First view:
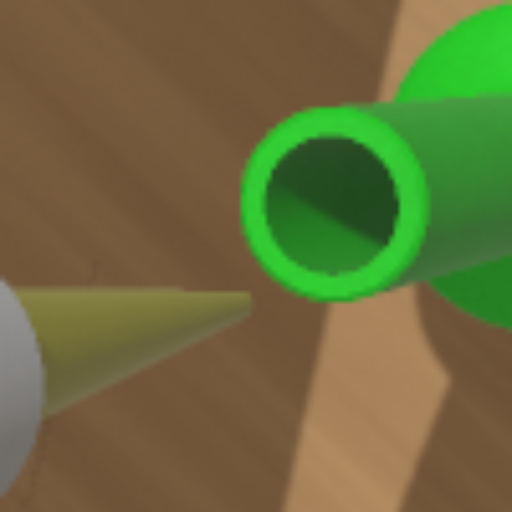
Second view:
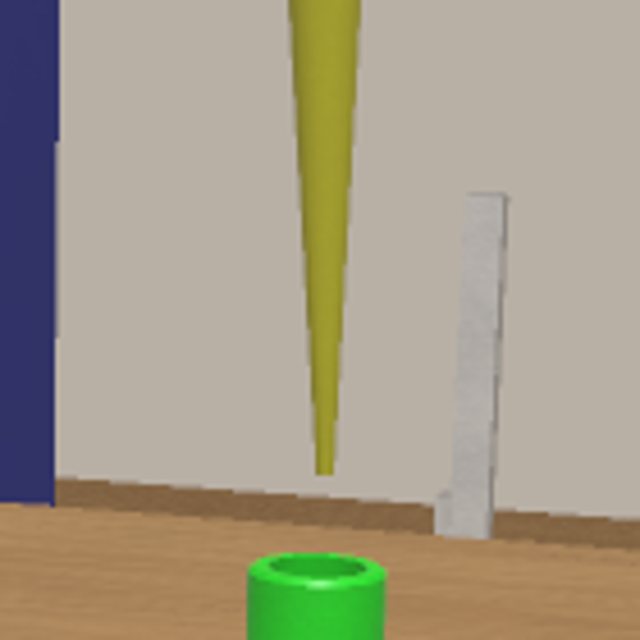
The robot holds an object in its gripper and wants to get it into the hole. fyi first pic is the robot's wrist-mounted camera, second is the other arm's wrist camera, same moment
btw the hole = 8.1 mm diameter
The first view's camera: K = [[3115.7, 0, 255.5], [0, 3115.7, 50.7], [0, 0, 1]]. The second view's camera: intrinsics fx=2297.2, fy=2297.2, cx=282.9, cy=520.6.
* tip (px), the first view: (240, 304)
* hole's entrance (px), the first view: (331, 205)
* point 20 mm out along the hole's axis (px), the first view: (224, 225)
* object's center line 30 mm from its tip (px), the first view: (80, 341)
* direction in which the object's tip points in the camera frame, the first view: [0.25, 0.02, 0.97]
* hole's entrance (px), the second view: (317, 566)
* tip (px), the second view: (325, 474)
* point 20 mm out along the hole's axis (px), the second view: (326, 322)
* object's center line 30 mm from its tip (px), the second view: (324, 111)
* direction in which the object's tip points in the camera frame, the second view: [0.01, 0.97, 0.24]
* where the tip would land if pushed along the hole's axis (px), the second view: (322, 550)
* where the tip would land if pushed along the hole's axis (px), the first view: (274, 295)

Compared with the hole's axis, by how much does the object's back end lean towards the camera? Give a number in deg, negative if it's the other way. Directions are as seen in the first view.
3

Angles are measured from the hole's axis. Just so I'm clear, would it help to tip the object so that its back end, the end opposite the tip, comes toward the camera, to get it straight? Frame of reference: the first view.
No

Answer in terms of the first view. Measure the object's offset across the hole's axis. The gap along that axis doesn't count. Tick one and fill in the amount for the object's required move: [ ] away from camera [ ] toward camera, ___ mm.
Toward camera, 4.5 mm
